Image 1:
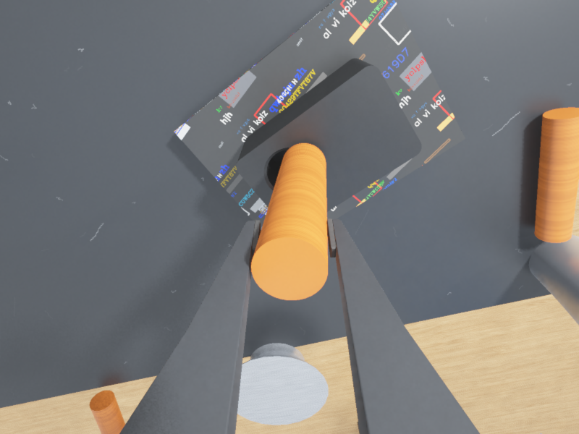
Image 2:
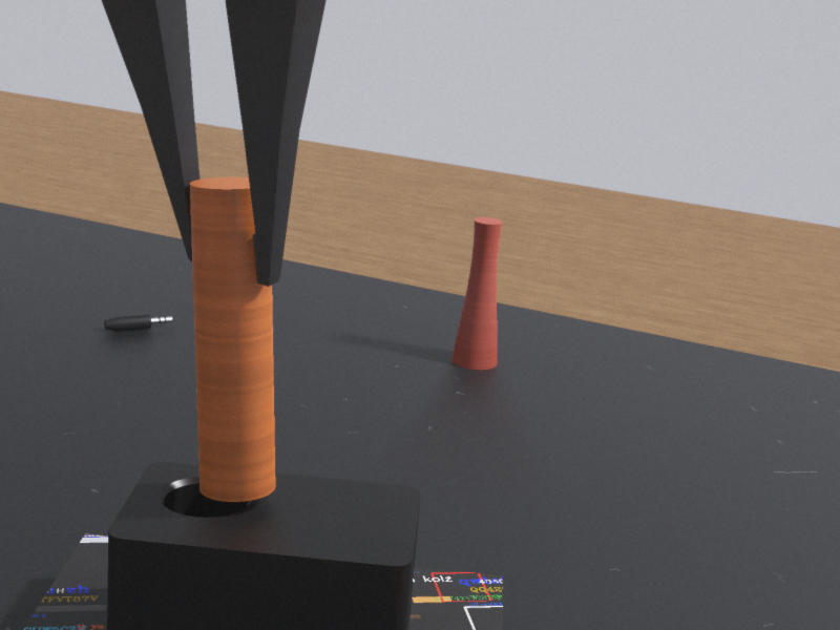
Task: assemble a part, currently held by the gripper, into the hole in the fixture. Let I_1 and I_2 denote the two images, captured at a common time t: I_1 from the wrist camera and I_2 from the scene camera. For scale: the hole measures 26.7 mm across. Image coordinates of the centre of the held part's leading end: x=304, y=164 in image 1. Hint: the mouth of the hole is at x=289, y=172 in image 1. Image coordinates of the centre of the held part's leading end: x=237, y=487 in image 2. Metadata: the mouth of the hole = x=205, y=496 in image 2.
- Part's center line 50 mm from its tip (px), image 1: x=298, y=203
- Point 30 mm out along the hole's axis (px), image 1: x=290, y=194
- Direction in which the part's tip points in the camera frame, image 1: [0.08, -0.47, 0.88]
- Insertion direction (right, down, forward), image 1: [-0.01, -0.47, 0.88]
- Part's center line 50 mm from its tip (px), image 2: x=234, y=337
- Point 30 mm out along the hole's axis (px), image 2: x=208, y=410
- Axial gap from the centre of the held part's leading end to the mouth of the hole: 4 mm
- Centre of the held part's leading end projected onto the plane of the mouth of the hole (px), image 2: x=237, y=498
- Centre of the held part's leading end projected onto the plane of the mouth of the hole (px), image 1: x=303, y=162
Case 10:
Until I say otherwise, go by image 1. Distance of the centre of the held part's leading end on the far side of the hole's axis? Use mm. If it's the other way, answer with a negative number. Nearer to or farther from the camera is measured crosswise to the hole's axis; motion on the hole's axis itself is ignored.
-6
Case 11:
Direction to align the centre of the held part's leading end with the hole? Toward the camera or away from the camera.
Away
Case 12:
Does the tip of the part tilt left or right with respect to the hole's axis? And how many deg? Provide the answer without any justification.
Right, 5.1 deg
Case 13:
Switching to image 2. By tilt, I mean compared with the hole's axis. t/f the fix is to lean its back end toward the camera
true
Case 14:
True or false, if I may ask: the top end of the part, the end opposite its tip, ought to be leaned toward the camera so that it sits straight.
True
